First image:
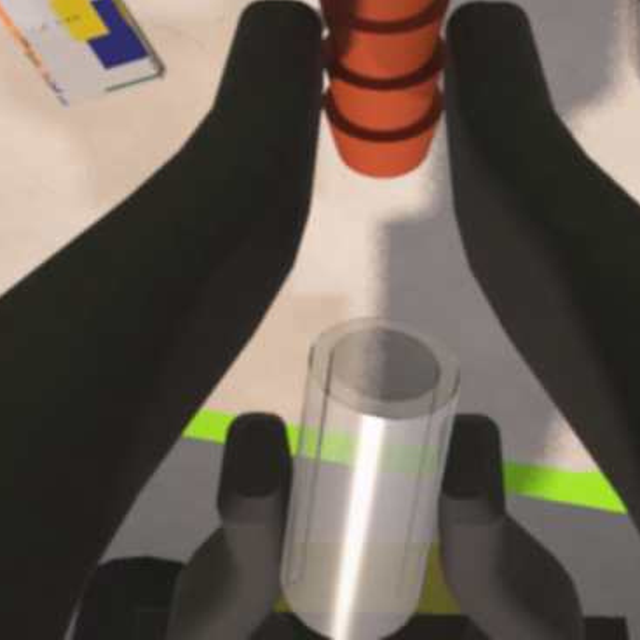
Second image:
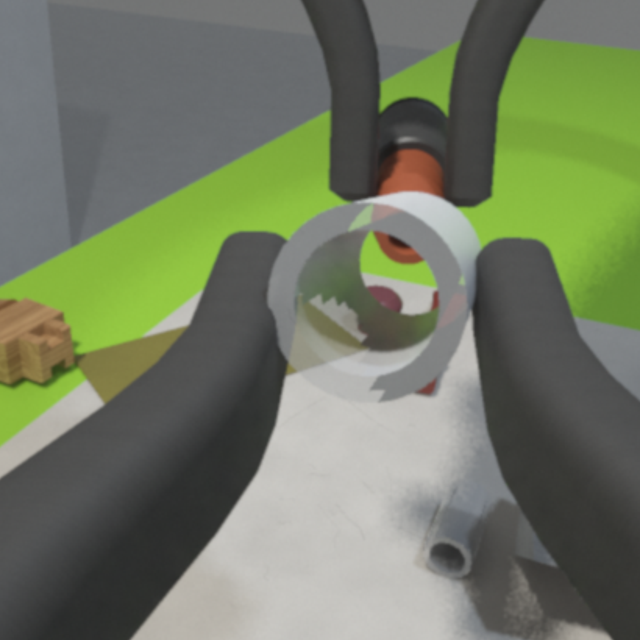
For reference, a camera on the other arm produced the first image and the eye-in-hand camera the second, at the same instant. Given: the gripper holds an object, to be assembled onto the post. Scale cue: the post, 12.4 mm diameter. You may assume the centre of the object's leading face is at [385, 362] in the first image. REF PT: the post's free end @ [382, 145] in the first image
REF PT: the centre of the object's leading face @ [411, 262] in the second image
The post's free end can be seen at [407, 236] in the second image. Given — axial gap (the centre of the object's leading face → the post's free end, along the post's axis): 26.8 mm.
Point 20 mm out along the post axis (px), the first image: [381, 270]
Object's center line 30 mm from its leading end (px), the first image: [352, 563]
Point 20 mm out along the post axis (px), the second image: [405, 294]
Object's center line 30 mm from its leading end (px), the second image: [369, 299]
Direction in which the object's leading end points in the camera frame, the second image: [0.16, -0.08, 0.98]
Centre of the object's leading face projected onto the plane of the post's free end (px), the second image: [413, 190]
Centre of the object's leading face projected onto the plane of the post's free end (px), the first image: [387, 200]
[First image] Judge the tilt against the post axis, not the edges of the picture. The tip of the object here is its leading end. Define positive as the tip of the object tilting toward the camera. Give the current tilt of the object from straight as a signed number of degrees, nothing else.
-18
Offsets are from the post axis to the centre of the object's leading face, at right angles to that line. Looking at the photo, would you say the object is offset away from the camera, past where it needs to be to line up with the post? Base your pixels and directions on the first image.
No
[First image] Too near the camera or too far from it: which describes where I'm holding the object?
Too near the camera.
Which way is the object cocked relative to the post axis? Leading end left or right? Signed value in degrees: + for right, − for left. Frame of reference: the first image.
7
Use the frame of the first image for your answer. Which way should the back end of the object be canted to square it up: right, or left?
It should be canted right.
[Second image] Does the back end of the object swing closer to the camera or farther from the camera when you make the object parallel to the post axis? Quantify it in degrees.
Farther, 18 degrees
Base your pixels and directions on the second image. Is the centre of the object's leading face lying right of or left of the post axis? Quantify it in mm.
Right, 0.6 mm
